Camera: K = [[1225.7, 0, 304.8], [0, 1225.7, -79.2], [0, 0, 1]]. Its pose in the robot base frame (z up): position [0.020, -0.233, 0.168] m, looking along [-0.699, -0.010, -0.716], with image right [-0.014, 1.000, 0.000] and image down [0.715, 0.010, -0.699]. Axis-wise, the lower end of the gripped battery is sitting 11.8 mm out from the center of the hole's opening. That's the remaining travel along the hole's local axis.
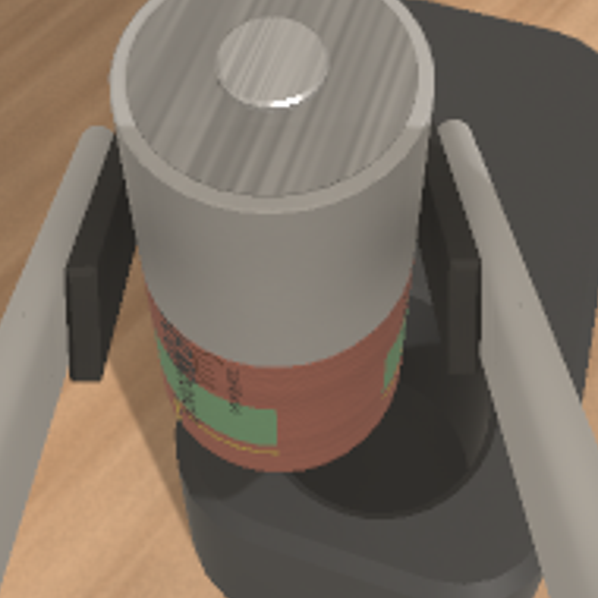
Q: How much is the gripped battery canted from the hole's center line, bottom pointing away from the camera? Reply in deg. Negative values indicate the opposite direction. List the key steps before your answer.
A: Bottom at (281, 351)
50 mm back along its center line: (272, 68)
If it were straight, that would be at (272, 70)
The difference has a component of 2.1 px away from the camera
At about 10.05 px/mm, that's 2.1 / 10.05 = 0.2 mm
Its top leans asin(0.2 / 50) = 0° that way
Final answer: 0

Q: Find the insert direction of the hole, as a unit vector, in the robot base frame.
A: [0.00, 0.00, -1.00]

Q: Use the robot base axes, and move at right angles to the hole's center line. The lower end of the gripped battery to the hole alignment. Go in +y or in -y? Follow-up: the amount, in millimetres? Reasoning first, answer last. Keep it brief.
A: Move right ≈ 10.8 mm, along [0.03, 1.00, 0.00]
Move away from the camera ≈ 1.3 mm, along [-1.00, 0.03, 0.00]
y: 10.8 × 1.0 + 1.3 × 0.03 = 10.8 mm
Final answer: +y, 10.8 mm

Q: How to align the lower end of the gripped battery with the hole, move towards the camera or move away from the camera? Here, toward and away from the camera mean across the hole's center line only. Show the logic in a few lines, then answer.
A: Bottom at (281, 351), hole at (375, 390)
Gap along the axis ≈ 11.8 mm
Pushed straight in, it lands at (282, 396)
Its miss has a component of 10.8 px towards the camera
Scale that way ≈ 8.48 px/mm
Offset = 10.8 / 8.48 = 1.3 mm
Final answer: Away

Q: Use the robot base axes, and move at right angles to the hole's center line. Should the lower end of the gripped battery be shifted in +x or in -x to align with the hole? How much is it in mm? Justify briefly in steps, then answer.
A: Move right ≈ 10.8 mm, along [0.03, 1.00, 0.00]
Move away from the camera ≈ 1.3 mm, along [-1.00, 0.03, 0.00]
x: 10.8 × 0.03 + 1.3 × -1.0 = -1.0 mm
Final answer: -x, 1.0 mm

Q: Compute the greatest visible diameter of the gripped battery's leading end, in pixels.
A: 238 px

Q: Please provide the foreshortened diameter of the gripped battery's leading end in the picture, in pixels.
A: 227 px

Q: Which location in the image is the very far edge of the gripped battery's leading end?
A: (287, 244)

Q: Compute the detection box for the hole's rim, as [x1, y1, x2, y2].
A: [261, 285, 490, 509]

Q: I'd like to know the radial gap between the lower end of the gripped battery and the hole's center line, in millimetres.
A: 10.8 mm
